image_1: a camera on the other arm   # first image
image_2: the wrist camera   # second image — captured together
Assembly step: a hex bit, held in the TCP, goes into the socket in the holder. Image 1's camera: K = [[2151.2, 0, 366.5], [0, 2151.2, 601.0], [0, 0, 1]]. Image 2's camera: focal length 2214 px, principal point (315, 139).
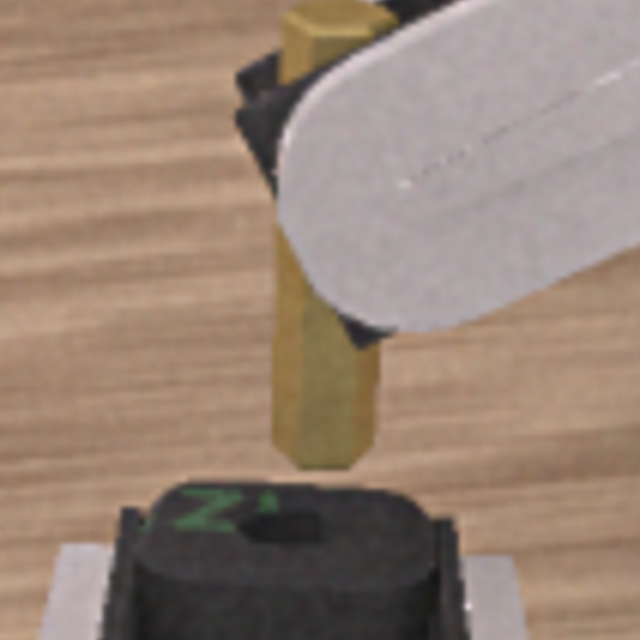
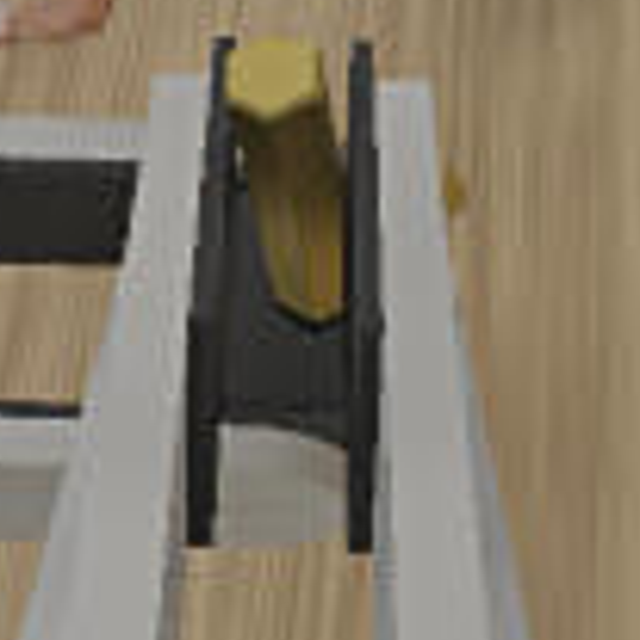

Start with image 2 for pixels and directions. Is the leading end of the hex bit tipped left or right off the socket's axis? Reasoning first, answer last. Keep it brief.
Leading end at (319, 282)
30 mm back along its center line: (280, 105)
If it were straight, that would be at (328, 106)
The difference has a component of 48.8 px left
At about 13.12 px/mm, that's 48.8 / 13.12 = 3.7 mm
Its back end leans asin(3.7 / 30) = 7° that way, so its leading end points right
Answer: right
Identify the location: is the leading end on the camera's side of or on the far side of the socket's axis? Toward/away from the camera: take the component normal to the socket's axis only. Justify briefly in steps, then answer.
Image 2: leading end at (319, 282), socket at (317, 289)
Image 1: leading end at (322, 450), socket at (290, 520)
Let g be the gap along the axis, d the offset away from image 2's camera, and s the offset to the right in image 2
s ≈ 0.1 mm
In image 2 it looks 0.6 mm out along the axis: 0.45 g + 0.89 d = 0.6
In image 1 it looks 5.5 mm out along the axis: 0.9 g + 0.43 s = 5.5
Solving: g = 6.1 mm, d = -2.4 mm
Answer: camera's side
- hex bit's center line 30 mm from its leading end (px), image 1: (338, 80)
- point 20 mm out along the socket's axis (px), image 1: (298, 278)
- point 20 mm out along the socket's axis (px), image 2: (323, 182)
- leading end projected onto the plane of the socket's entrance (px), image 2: (317, 312)
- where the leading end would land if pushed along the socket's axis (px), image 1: (319, 520)
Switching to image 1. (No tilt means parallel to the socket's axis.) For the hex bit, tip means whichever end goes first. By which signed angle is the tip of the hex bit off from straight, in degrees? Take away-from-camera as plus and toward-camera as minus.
+7°
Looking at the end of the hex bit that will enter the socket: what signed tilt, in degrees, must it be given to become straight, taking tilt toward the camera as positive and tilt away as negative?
7°
